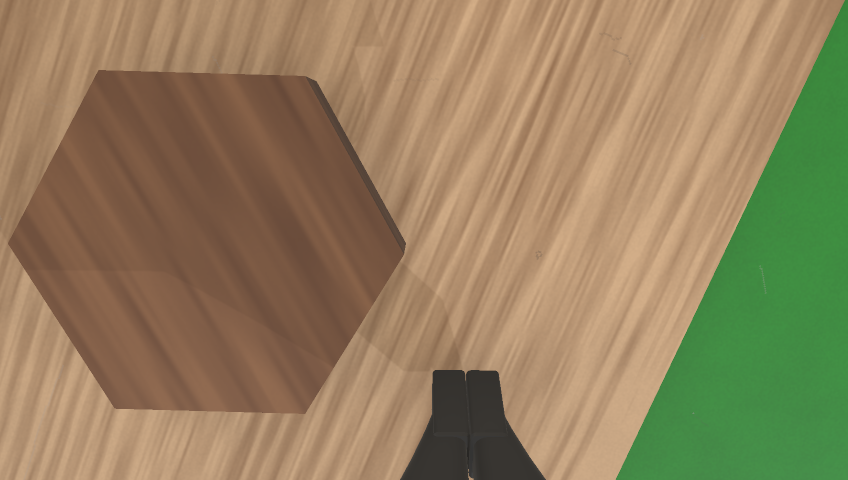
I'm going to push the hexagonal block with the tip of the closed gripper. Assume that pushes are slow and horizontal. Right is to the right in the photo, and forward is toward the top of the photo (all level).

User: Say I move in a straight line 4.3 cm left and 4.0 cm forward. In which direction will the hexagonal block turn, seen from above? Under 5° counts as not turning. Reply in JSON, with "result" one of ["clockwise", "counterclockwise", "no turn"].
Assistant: {"result": "counterclockwise"}
